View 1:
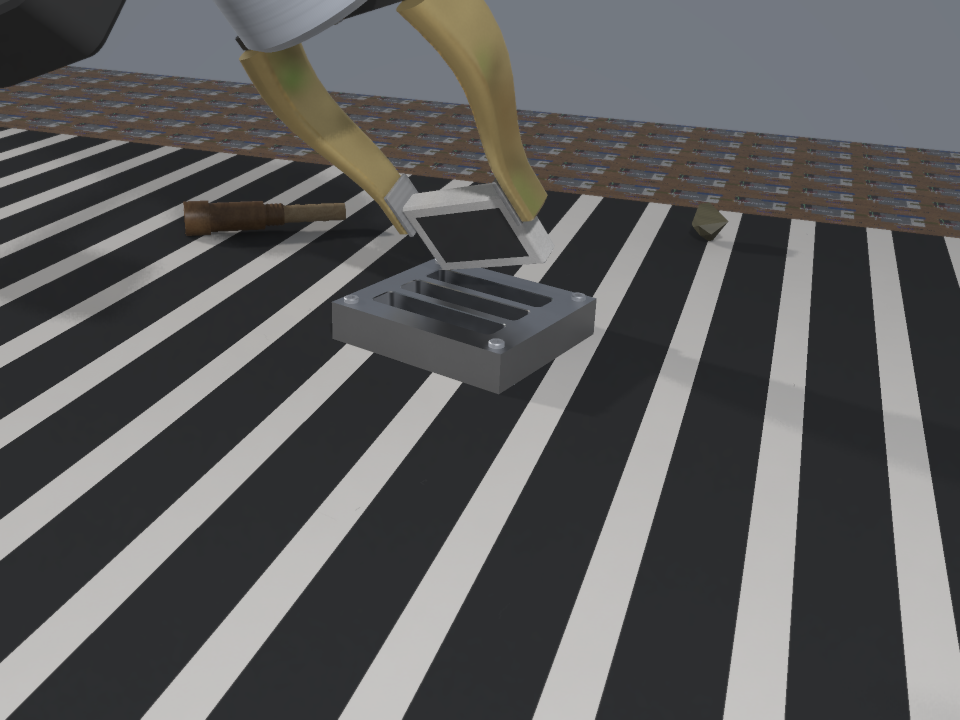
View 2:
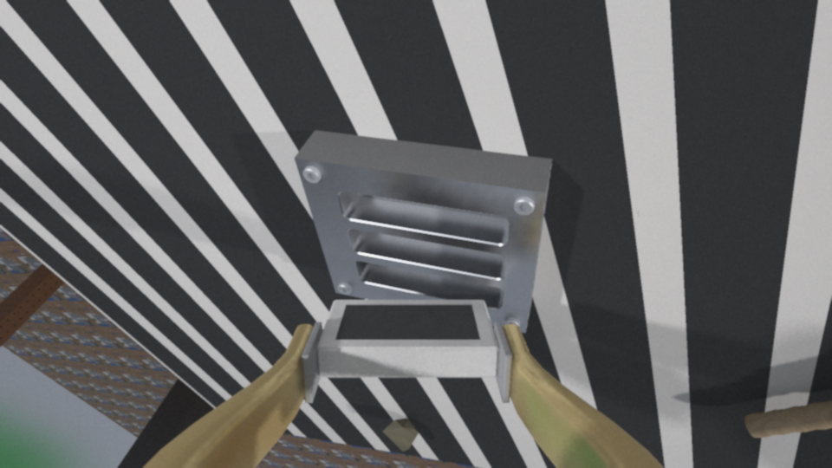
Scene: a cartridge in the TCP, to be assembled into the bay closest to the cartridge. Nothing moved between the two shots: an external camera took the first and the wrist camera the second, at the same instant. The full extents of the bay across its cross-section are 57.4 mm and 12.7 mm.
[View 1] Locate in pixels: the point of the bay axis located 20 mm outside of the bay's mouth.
(489, 241)
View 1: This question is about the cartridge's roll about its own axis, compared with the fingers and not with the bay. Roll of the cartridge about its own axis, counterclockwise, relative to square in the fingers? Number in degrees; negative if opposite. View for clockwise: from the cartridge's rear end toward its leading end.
0.0
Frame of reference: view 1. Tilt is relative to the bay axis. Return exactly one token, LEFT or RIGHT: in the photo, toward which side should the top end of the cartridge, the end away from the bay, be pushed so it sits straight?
RIGHT
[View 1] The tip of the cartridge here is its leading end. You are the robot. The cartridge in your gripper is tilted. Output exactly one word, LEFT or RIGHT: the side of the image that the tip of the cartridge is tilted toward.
RIGHT
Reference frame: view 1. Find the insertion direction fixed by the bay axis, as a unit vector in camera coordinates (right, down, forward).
[-0.04, 0.91, 0.42]
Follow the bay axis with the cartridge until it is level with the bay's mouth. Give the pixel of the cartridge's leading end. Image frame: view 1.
(496, 287)
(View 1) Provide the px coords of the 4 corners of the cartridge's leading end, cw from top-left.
(455, 256), (553, 248), (544, 263), (445, 270)
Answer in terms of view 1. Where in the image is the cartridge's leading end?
(497, 259)
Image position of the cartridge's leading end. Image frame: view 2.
(409, 311)
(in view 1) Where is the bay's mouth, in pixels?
(488, 287)
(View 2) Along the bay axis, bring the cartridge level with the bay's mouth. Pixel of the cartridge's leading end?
(419, 286)
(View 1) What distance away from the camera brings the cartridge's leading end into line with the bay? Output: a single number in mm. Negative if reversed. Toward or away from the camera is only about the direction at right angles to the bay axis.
0.4
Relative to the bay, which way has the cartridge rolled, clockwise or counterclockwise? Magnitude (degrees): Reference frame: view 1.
0.0 deg
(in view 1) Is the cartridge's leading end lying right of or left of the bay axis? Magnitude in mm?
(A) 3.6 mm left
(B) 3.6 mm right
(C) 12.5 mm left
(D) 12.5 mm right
B
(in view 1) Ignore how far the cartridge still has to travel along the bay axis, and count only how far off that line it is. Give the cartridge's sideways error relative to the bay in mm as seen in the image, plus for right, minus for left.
+3.6 mm
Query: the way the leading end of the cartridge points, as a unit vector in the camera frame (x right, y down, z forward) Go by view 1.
[0.48, 0.68, 0.55]
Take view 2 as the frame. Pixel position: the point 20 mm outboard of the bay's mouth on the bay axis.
(410, 328)
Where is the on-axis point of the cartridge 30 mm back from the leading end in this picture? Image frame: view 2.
(407, 355)
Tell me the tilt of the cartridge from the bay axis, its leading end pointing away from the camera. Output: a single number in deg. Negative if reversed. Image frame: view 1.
15.7
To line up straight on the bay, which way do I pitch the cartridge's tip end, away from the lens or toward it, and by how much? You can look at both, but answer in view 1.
Toward the lens, 15.7°
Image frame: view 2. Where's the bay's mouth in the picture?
(426, 285)
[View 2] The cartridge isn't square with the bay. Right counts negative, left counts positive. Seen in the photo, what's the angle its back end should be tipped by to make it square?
8.8°
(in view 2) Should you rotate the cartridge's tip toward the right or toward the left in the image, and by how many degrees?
Toward the right, 8.8°
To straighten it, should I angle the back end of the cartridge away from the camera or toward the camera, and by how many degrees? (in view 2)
Away from the camera, 32.9 degrees
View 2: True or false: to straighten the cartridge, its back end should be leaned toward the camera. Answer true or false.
false
